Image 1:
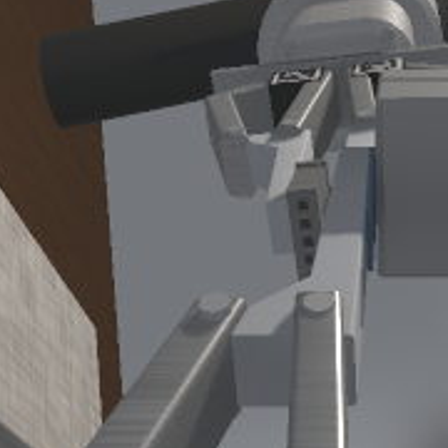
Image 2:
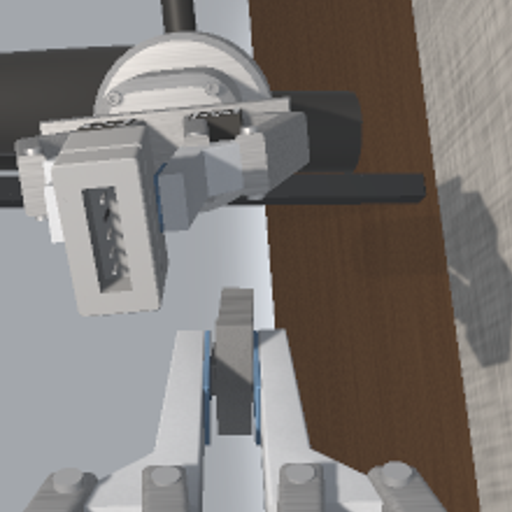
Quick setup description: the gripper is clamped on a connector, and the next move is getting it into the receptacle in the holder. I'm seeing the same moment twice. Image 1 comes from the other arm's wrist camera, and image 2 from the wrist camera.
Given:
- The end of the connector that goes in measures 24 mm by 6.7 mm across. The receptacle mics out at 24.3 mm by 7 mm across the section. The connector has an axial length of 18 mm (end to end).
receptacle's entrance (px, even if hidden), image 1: (424, 151)
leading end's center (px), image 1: (307, 241)
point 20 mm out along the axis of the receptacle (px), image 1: (424, 124)
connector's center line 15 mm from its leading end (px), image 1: (317, 216)
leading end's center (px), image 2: (238, 337)
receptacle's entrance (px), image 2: (107, 241)
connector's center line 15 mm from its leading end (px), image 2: (235, 374)
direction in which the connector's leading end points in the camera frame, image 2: [0.03, -0.42, 0.91]
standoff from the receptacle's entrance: 6.5 mm
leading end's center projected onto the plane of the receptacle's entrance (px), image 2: (238, 322)
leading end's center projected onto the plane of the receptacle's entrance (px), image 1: (304, 253)
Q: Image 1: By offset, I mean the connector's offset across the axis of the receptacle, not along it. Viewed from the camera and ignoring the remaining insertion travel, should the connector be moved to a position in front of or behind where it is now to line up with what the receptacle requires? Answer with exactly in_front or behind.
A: in_front
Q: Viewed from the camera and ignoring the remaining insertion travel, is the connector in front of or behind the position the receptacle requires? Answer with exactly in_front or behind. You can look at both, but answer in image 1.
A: behind
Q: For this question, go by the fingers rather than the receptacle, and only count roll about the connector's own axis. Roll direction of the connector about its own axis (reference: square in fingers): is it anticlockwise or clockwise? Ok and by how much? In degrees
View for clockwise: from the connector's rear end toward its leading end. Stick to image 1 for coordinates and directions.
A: 0 deg
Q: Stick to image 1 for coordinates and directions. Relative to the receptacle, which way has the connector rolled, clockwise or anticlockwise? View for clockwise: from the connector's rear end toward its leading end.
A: clockwise
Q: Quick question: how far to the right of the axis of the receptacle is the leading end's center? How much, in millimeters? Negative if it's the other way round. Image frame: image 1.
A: -21.7
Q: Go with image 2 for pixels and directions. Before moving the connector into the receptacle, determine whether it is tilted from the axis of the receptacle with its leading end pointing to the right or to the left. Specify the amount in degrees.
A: right, 2 deg
